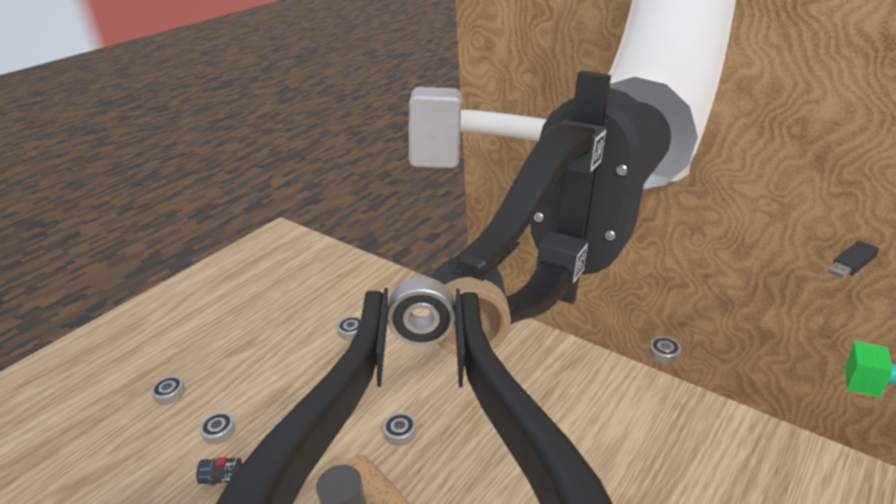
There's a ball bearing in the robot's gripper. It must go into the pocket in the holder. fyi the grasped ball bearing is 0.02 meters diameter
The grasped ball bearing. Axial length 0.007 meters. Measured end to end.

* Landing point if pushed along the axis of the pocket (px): (422, 285)
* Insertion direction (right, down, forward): [-0.03, -0.48, 0.88]
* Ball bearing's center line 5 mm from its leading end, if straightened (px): (421, 315)
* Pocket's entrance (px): (470, 324)
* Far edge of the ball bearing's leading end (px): (423, 332)
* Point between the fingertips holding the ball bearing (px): (421, 303)
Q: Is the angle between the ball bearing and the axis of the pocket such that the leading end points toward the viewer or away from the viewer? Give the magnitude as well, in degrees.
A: 0°
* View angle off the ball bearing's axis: 33°
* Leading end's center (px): (421, 305)
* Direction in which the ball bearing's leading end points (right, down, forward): [-0.03, -0.48, 0.88]
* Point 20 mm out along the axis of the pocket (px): (474, 363)
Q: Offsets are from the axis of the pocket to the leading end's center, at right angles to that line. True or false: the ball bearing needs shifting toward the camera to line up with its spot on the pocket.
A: False
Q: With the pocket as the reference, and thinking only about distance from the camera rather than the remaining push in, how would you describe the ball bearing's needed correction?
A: Further from the camera
